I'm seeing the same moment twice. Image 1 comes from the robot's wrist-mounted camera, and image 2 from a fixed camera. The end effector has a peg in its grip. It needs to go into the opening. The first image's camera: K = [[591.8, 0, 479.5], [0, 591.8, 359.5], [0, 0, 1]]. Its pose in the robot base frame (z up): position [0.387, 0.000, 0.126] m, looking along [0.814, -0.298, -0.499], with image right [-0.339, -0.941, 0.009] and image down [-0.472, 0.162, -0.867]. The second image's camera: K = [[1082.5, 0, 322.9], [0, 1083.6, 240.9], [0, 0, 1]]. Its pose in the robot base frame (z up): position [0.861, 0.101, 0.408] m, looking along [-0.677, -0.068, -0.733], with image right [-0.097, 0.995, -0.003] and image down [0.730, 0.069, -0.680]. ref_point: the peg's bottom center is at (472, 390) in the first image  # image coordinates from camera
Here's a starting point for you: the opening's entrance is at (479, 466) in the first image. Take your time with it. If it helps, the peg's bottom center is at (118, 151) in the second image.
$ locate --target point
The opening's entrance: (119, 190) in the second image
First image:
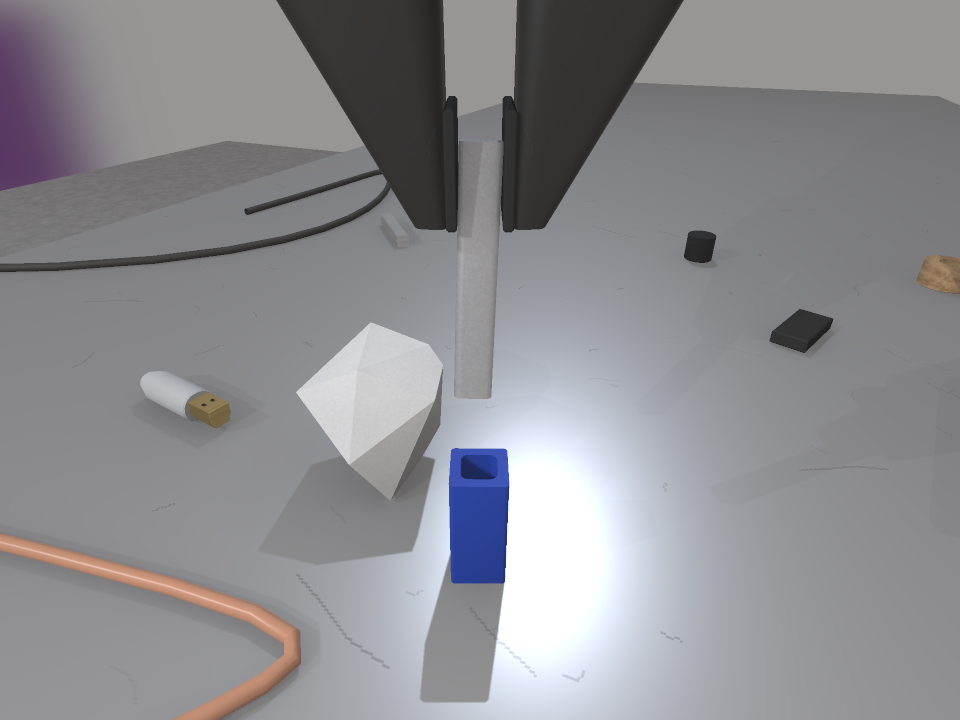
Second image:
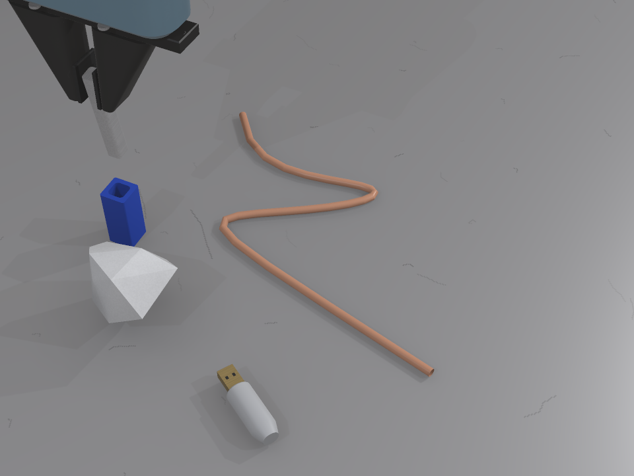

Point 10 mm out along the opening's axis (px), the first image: (479, 433)
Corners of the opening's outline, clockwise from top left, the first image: (461, 454), (497, 455), (498, 479), (460, 479)
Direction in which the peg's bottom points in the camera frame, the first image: [-0.04, 0.92, 0.40]
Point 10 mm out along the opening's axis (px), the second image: (116, 175)
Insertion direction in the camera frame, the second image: [0.00, 0.68, 0.73]
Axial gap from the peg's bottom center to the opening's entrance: 23.8 mm
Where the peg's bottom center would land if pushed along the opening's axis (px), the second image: (125, 187)
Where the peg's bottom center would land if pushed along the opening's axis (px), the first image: (472, 475)
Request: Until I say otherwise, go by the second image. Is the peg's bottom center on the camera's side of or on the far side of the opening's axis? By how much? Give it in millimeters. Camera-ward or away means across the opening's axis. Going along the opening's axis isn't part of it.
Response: Far side, 1.3 mm
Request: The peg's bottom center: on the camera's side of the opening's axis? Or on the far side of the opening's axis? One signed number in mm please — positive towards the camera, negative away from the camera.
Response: -1.3
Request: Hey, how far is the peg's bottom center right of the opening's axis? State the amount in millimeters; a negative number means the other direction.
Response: 3.2
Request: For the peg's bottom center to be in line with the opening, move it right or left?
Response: Left
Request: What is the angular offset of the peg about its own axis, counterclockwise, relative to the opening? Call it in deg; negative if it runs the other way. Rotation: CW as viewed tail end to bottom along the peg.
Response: 0
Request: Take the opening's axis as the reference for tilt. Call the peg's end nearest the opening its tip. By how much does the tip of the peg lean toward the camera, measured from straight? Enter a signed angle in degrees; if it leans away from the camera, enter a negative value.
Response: -4°
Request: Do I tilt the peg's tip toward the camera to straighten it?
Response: Yes.
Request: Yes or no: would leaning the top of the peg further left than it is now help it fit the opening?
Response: no
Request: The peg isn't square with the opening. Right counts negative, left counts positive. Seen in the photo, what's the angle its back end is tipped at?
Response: 5°
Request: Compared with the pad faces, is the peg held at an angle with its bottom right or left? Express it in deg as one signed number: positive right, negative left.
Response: 2
